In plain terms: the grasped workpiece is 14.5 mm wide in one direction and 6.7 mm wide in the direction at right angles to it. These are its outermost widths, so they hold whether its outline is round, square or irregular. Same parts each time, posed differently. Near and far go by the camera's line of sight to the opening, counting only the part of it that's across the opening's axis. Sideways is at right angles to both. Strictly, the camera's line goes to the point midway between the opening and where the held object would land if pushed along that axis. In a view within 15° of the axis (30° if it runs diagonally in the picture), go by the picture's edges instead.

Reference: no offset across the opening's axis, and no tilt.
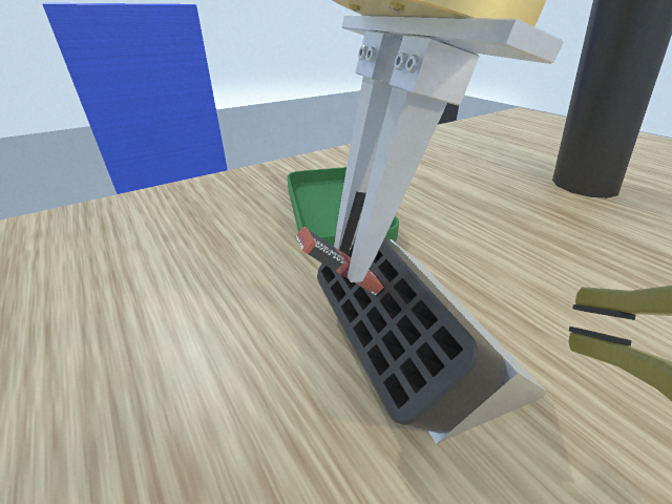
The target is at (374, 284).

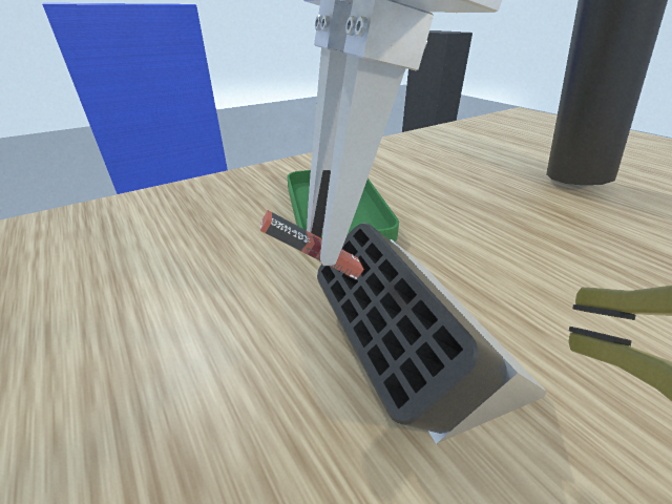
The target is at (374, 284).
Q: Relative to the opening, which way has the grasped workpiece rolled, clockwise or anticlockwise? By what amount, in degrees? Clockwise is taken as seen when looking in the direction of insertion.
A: 0°

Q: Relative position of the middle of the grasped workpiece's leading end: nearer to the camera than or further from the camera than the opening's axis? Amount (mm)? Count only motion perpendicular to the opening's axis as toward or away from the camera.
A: 0 mm

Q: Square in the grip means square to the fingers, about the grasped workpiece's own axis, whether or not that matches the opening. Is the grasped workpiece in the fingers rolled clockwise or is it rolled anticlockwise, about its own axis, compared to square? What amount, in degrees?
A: anticlockwise, 1°

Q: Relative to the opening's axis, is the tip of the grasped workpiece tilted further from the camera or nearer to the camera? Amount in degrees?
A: nearer, 17°

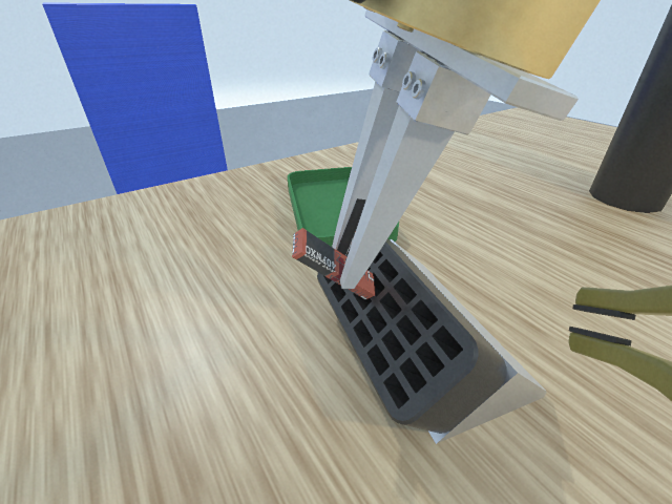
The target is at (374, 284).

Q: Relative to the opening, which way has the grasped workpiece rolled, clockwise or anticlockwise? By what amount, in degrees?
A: clockwise, 27°

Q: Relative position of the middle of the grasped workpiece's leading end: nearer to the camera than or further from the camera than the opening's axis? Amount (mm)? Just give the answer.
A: further, 1 mm

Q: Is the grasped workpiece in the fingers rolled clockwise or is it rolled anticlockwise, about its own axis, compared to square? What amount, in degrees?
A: clockwise, 16°

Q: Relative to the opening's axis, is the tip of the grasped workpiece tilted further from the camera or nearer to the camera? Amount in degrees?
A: 0°

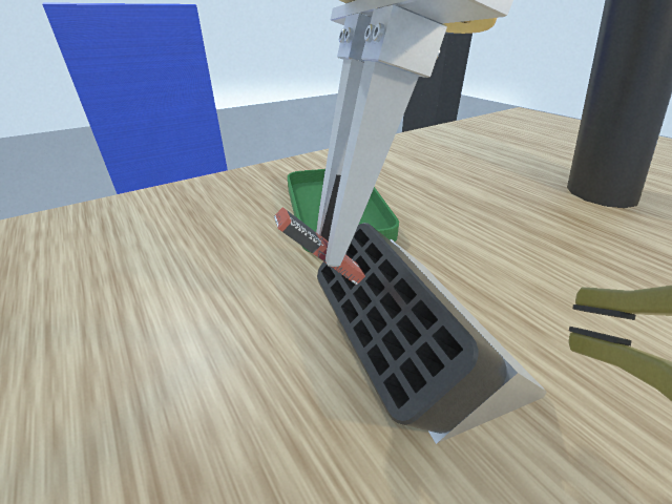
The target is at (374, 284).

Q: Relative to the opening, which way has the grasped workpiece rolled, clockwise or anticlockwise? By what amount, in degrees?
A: 0°

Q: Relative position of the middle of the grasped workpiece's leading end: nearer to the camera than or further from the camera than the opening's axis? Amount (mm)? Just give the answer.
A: further, 4 mm

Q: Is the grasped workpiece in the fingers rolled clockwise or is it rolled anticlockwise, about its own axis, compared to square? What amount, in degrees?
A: 0°

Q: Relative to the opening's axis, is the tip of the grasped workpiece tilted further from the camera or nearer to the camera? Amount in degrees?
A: nearer, 5°

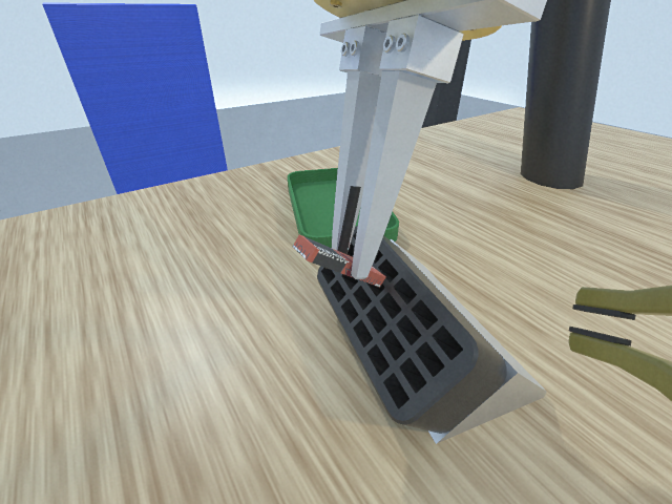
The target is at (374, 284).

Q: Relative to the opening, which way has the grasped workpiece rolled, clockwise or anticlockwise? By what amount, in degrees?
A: anticlockwise, 10°

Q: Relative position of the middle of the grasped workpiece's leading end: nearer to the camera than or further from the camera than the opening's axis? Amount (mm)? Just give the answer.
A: nearer, 1 mm

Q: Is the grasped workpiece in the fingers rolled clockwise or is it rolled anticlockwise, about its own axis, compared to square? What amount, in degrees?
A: clockwise, 1°

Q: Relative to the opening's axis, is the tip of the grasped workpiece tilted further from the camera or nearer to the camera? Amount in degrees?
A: further, 8°
